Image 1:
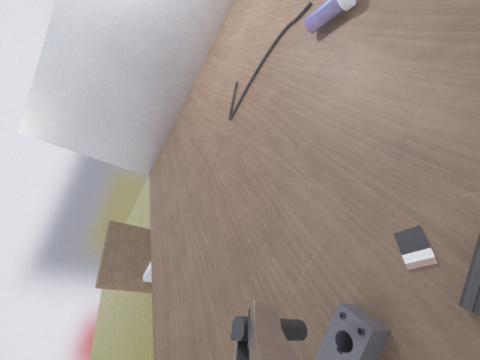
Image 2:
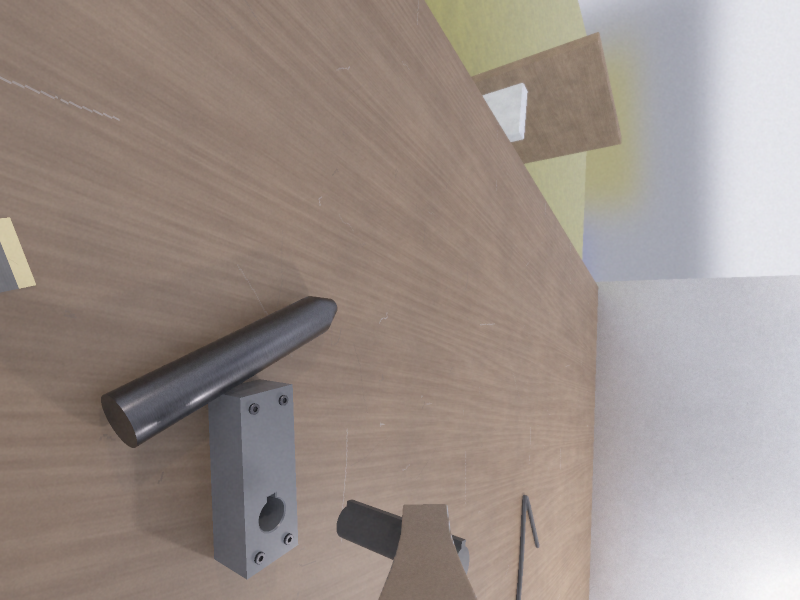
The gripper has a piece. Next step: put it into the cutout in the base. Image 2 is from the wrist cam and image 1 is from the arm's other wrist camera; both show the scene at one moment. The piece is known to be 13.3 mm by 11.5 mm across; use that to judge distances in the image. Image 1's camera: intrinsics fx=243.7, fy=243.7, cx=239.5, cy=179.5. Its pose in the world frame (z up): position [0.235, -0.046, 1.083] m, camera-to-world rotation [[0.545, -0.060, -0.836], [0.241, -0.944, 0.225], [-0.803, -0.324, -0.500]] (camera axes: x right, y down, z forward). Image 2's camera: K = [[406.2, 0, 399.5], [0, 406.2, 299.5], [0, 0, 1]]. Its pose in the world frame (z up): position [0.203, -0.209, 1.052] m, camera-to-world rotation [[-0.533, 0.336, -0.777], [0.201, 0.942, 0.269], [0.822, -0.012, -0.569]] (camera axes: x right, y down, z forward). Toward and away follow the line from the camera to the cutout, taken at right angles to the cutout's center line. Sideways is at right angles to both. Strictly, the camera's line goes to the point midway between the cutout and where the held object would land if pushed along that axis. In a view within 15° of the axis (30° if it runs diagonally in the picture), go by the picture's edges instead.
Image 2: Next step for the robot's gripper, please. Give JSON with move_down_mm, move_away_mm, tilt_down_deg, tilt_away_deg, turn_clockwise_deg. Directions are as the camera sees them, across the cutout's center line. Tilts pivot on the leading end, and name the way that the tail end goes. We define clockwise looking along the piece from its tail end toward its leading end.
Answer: {"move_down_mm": 7.9, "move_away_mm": -7.7, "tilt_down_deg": 0, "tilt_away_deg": 0, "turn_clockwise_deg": -16}
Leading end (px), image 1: [300, 329]
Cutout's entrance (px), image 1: [343, 341]
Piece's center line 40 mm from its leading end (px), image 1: [250, 328]
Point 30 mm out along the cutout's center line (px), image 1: [313, 342]
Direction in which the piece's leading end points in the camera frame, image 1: [0.80, 0.32, 0.50]
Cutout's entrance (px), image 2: [272, 515]
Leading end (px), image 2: [346, 521]
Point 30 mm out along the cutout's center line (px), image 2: [325, 538]
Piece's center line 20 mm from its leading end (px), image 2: [388, 537]
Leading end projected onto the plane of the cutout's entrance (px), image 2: [293, 500]
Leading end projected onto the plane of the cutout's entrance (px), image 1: [329, 330]
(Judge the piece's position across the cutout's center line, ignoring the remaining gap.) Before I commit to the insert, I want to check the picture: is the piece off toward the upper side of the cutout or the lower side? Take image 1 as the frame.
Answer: It's off toward the upper side in the picture.
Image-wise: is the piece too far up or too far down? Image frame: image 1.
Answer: Too far up
